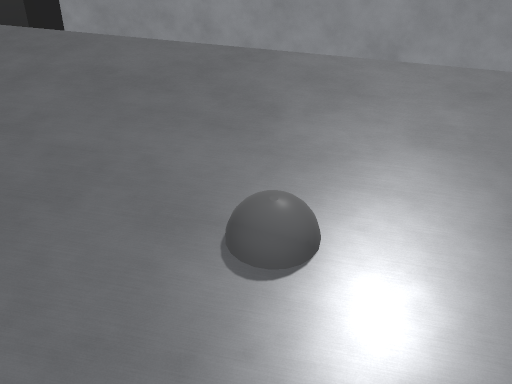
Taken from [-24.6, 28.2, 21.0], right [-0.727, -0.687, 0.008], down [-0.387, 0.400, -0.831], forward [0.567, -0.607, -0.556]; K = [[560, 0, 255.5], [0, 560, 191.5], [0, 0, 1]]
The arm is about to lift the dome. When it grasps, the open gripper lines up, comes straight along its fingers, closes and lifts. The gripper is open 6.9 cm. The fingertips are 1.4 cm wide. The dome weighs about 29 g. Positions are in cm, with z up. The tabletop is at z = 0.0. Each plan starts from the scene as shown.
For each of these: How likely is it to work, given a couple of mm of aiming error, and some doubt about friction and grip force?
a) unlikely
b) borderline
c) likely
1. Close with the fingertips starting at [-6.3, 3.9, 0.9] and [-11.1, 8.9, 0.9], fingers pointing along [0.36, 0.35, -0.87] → a
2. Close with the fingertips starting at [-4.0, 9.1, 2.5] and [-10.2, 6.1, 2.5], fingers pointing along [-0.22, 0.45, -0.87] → a
